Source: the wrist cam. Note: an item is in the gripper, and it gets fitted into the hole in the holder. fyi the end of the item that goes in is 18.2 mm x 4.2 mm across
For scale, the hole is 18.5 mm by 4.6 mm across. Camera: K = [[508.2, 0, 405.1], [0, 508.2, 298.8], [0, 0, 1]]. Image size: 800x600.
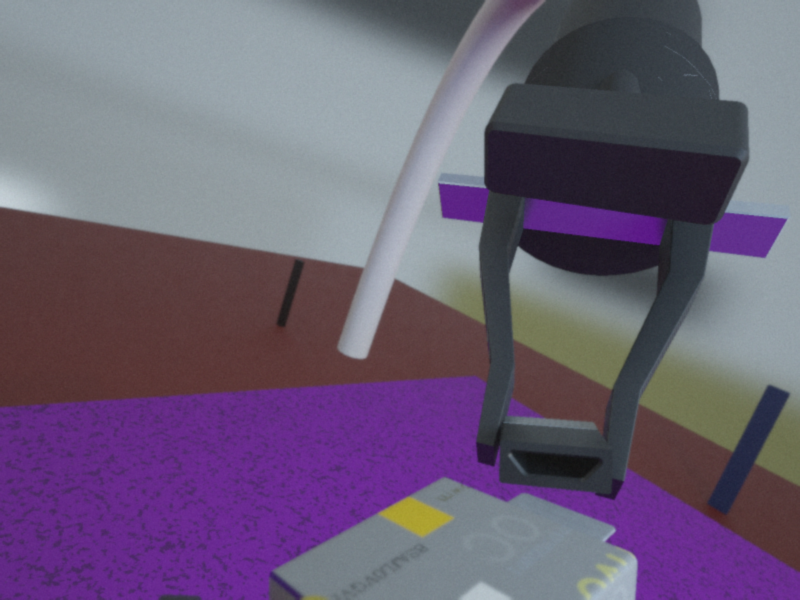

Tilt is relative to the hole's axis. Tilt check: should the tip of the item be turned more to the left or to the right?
left
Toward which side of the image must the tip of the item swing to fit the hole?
Left
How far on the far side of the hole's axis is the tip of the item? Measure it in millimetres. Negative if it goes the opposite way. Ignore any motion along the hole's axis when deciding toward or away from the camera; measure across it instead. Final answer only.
4.2
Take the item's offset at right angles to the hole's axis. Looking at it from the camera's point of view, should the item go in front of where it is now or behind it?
front
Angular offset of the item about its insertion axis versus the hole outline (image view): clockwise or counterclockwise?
clockwise
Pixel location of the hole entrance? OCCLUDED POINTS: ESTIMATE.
x=554, y=466
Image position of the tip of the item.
x=566, y=519
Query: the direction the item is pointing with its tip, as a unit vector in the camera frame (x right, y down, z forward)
[0.69, -0.04, 0.73]
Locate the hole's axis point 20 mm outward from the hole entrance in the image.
x=563, y=502
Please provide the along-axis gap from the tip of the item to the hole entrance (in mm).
17.3
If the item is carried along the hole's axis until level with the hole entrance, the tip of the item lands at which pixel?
x=558, y=485
